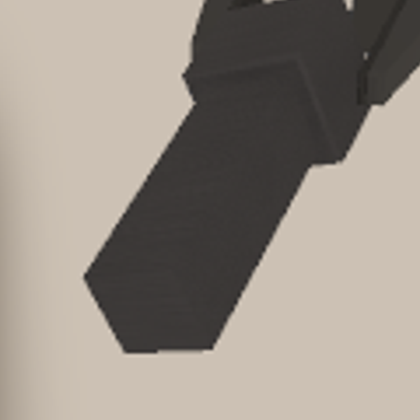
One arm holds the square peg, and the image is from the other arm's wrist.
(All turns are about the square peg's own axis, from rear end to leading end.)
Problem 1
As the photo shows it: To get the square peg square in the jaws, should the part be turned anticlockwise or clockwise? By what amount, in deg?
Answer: 22° clockwise
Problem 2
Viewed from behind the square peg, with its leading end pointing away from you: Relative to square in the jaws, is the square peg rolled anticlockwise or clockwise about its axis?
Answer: Clockwise
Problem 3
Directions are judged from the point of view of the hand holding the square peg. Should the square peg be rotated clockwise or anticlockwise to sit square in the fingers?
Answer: Anticlockwise
